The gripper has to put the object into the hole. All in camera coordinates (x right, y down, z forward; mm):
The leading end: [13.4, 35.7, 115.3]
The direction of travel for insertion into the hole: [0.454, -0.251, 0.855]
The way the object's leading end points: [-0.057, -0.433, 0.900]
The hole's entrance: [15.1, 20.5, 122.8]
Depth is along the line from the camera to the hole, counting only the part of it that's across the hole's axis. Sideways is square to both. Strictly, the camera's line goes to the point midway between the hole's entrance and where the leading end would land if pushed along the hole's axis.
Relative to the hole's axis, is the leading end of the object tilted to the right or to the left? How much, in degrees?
31 degrees left
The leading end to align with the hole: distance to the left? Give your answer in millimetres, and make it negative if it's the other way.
9
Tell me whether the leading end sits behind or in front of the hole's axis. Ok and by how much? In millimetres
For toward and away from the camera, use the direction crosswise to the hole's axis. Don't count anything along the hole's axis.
9 mm behind
